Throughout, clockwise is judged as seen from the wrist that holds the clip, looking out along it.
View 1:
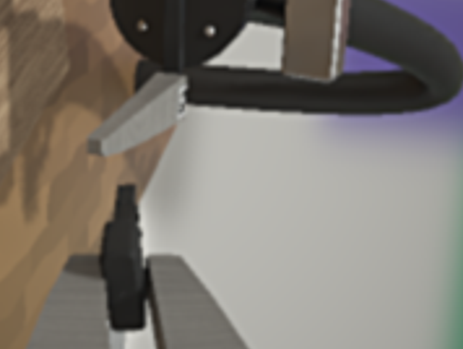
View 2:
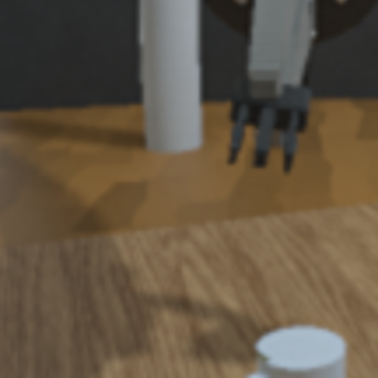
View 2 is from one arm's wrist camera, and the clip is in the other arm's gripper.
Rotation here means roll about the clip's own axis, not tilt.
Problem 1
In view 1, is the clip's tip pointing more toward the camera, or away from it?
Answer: Away

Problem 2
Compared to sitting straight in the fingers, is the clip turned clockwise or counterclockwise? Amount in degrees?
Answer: 10° counterclockwise

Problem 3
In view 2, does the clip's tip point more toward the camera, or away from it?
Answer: Toward
